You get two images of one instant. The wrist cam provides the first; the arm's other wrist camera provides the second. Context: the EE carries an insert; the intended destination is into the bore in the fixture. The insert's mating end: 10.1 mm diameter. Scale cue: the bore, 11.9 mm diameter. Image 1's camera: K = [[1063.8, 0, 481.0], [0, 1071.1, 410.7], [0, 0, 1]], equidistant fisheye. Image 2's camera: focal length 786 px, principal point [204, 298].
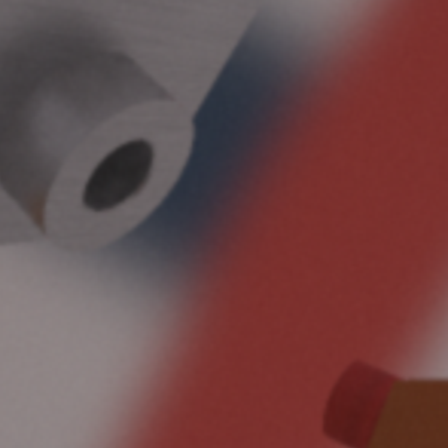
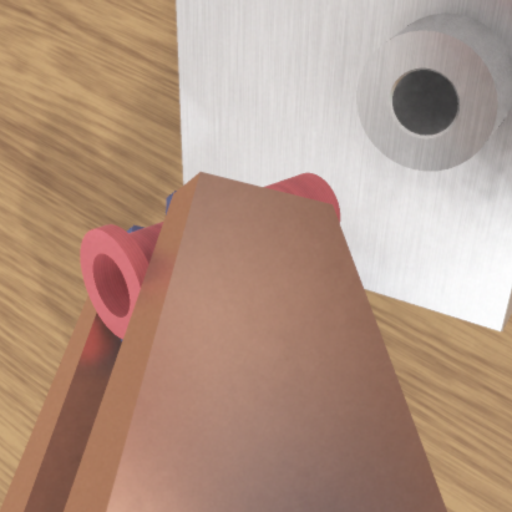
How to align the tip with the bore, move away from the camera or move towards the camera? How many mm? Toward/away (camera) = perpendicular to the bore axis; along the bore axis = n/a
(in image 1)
0.2 mm towards

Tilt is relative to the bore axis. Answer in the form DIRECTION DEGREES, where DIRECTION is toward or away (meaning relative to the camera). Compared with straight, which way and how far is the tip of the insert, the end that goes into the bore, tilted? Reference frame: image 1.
away 7

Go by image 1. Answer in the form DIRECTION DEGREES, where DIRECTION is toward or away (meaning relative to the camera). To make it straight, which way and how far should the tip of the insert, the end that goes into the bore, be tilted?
toward 7

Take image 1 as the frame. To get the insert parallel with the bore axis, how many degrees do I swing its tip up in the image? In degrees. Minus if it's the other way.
18

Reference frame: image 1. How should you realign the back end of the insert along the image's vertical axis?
Tilt it down
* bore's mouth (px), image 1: [120, 177]
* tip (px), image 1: [344, 399]
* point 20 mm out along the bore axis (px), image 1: [214, 271]
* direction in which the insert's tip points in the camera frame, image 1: [-0.89, -0.39, 0.24]
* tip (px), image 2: [313, 208]
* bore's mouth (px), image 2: [423, 104]
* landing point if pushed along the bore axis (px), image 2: [423, 103]
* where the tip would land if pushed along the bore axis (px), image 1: [121, 178]
